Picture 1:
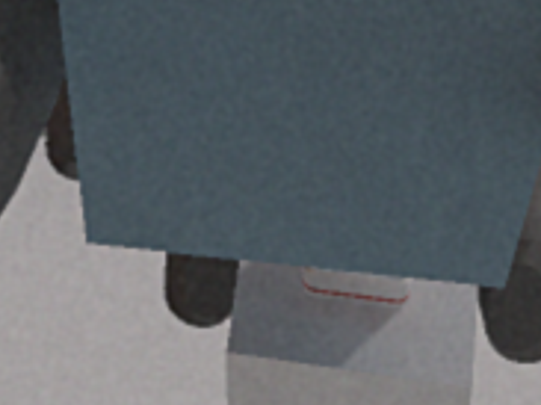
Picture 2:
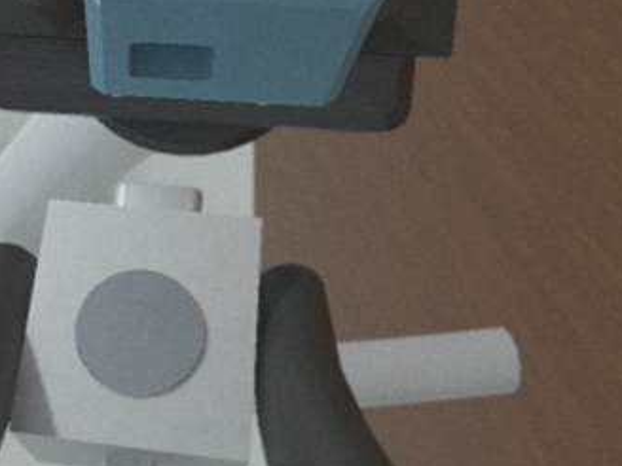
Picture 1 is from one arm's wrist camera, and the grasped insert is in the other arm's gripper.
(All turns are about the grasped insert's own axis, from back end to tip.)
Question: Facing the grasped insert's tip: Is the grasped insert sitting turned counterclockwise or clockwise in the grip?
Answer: Clockwise
